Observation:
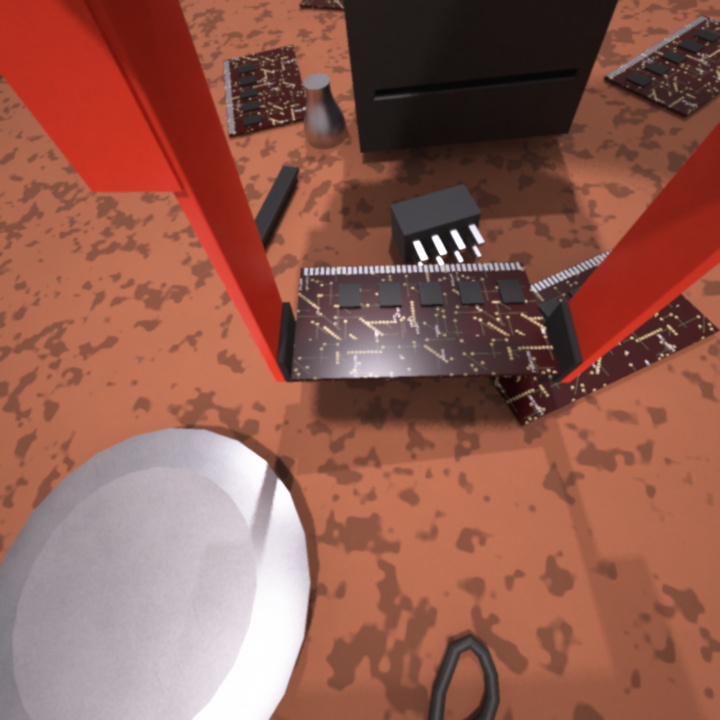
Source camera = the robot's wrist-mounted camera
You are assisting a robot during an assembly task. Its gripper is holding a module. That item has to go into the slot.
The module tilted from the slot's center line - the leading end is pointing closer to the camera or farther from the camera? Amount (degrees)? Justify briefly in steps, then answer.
If it were straight, the module would be seen about 50° from end-on
It's seen about 44° from end-on
Its back end leans 50 - 44 = 6° closer to the camera, so its leading end points farther from the camera
Answer: farther, 6°
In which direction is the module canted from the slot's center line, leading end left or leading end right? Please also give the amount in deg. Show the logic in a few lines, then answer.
Leading end at (411, 266)
30 mm back along its center line: (419, 330)
If it were straight, that would be at (415, 335)
The difference has a component of 5.8 px right
At about 3.01 px/mm, that's 5.8 / 3.01 = 1.9 mm
Its back end leans asin(1.9 / 30) = 4° that way, so its leading end points left
Answer: left, 4°
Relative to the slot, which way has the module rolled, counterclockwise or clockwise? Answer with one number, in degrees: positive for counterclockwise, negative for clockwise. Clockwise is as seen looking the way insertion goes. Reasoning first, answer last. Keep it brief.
Across its leading end, its midline runs from (306, 268) to (516, 263)
Matched to the slot, that would run from (307, 276) to (519, 255)
So it's rolled about 5° clockwise
Answer: -5
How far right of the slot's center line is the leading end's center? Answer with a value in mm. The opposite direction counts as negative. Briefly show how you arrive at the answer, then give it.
Leading end at (411, 266), slot at (473, 84)
Gap along the axis ≈ 83.1 mm
Pushed straight in, it lands at (402, 125)
Its miss has a component of 75.7 px left
Scale that way ≈ 2.36 px/mm
Offset = 75.7 / 2.36 = 32.1 mm
Answer: -32.1
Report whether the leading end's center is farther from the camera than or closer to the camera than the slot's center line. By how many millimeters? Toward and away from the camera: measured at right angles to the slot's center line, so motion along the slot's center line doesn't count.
farther, 8.9 mm
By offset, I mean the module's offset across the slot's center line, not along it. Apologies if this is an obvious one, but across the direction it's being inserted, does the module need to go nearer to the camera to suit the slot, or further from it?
nearer
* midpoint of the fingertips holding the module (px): (420, 354)
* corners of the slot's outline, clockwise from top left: (376, 91), (576, 69), (573, 77), (376, 98)
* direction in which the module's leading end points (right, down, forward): [-0.02, -0.84, 0.54]
